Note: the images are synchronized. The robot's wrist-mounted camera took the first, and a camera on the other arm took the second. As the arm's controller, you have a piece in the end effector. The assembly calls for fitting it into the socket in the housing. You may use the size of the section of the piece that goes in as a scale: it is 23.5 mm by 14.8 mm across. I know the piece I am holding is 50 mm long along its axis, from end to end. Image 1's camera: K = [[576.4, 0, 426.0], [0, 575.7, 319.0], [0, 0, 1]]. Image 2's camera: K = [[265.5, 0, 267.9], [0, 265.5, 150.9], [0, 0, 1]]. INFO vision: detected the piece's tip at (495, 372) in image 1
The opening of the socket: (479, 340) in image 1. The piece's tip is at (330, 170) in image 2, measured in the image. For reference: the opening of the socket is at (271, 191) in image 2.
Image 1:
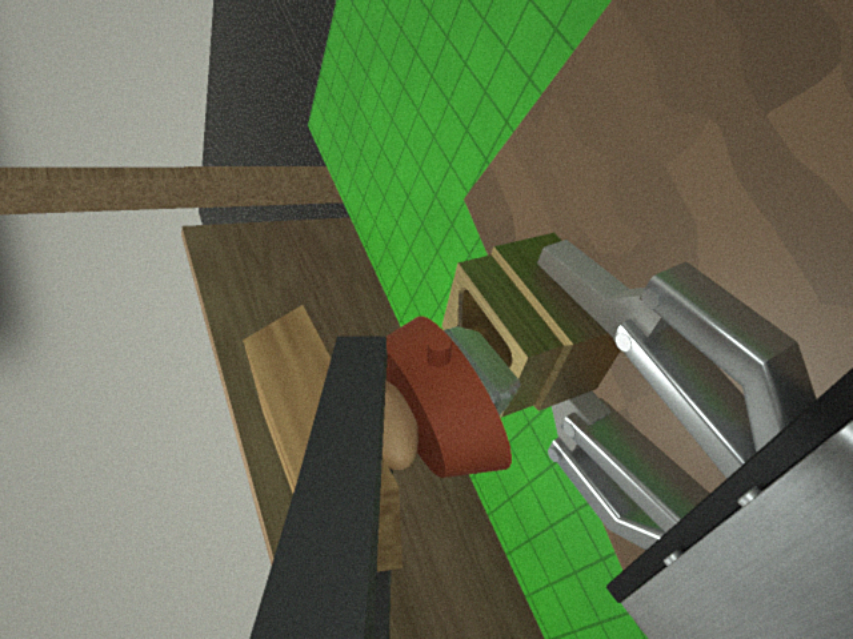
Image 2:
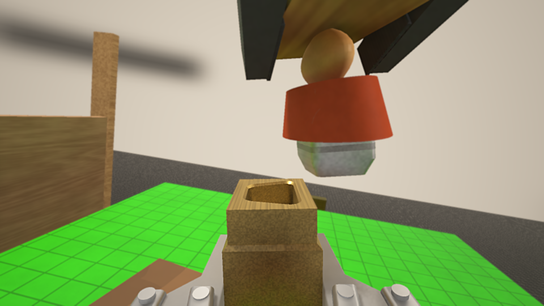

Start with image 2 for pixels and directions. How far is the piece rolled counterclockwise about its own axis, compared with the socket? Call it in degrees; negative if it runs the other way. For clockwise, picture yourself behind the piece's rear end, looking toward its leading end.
+10
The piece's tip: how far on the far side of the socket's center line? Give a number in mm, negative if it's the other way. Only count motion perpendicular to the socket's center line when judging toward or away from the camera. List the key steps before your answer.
Image 2: leading end at (330, 170), socket at (271, 191)
Image 1: leading end at (495, 372), socket at (479, 340)
Let g be the gap along the axis, d the offset away from image 2's camera, and s the offset to the right in image 2
s ≈ 18.5 mm
In image 2 it looks 5.5 mm out along the axis: 0.96 g + 0.29 d - 0.03 s = 5.5
In image 1 it looks 8.1 mm across the axis (down is positive): -0.89 d - 0.46 s = 8.1
Solving: g = 11.9 mm, d = -18.7 mm
So: -18.7
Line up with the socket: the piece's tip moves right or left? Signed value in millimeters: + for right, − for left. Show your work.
Leading end at (330, 170), socket at (271, 191)
Gap along the axis ≈ 12.1 mm
Pushed straight in, it lands at (330, 211)
Its miss has a component of 57.8 px right
Scale that way ≈ 3.13 px/mm
Offset = 57.8 / 3.13 = 18.5 mm
So: -18.5
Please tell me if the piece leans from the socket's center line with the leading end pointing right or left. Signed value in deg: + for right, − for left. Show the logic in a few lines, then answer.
Leading end at (330, 170)
30 mm back along its center line: (323, 58)
If it were straight, that would be at (332, 57)
The difference has a component of 8.9 px left
At about 3.91 px/mm, that's 8.9 / 3.91 = 2.3 mm
Its rear end leans asin(2.3 / 30) = 4° that way, so its leading end points right
So: +4
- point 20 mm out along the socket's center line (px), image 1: (415, 359)
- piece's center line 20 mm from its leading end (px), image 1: (416, 402)
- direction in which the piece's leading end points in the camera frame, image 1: [0.90, -0.29, 0.34]
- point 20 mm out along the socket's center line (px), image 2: (270, 135)
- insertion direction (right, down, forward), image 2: [0.02, 0.99, 0.15]
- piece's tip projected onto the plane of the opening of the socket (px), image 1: (538, 358)
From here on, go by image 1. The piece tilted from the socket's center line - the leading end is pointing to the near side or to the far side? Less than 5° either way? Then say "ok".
ok
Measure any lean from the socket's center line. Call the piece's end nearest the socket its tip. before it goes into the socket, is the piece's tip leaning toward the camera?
yes
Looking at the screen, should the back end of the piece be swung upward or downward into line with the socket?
upward
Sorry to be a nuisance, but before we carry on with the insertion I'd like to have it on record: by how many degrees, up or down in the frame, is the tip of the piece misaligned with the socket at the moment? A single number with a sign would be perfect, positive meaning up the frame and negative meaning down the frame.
+2°
